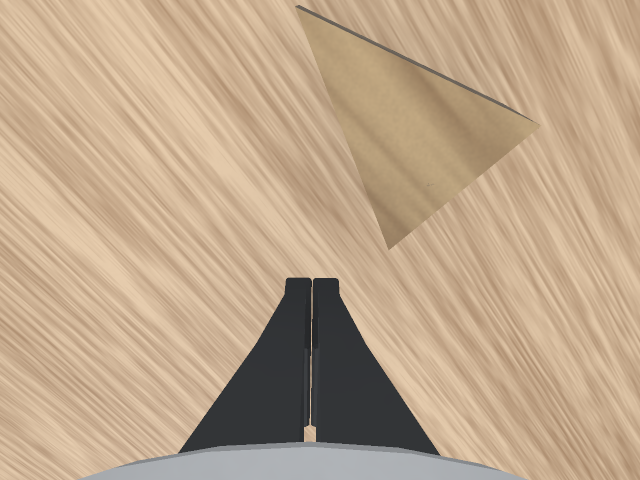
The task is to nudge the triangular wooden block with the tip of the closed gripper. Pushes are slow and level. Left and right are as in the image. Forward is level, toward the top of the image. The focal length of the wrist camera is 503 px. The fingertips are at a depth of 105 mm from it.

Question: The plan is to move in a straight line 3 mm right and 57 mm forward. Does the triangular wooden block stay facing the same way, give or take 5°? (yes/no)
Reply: no

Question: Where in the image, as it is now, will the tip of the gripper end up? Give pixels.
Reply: (326, 17)

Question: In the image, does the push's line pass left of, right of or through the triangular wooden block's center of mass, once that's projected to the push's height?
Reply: Left of it
